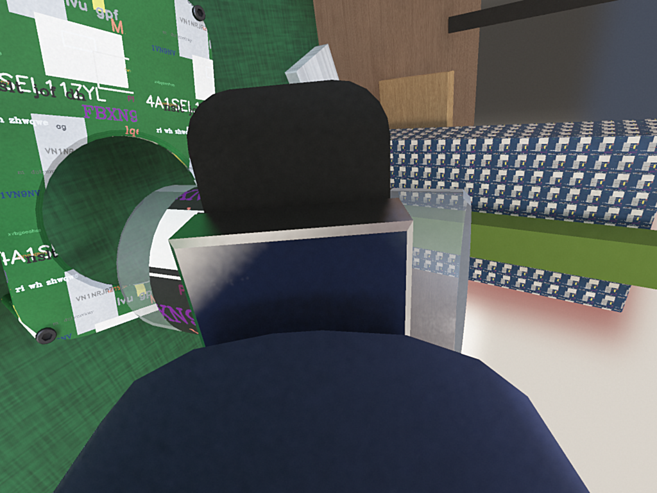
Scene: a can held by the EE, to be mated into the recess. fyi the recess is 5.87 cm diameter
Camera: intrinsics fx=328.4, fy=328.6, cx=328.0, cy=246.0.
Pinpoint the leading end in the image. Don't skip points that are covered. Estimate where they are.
(178, 255)
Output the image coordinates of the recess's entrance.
(138, 213)
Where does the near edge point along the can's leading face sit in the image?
(121, 239)
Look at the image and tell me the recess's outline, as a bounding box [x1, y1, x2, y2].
[43, 136, 204, 286]
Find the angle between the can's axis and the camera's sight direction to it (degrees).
46.1
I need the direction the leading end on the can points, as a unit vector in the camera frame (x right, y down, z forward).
[-0.94, -0.07, 0.34]
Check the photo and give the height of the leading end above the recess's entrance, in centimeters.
1.3
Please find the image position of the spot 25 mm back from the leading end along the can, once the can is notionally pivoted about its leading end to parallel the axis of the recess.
(216, 268)
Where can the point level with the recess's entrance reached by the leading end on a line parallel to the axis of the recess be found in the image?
(162, 250)
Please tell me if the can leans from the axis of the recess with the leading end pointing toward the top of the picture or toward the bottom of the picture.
Down
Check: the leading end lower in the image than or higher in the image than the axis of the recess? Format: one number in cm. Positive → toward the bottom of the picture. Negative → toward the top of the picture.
+1.2
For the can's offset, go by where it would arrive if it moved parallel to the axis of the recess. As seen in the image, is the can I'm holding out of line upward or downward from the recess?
downward
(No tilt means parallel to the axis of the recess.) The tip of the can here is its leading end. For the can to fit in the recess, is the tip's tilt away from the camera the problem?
No
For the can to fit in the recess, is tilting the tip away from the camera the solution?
Yes
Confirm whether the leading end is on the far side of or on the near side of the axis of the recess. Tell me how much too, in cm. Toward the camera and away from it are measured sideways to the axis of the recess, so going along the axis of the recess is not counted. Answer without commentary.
1.4 cm to the far side
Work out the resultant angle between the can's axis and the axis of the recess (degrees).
16.0
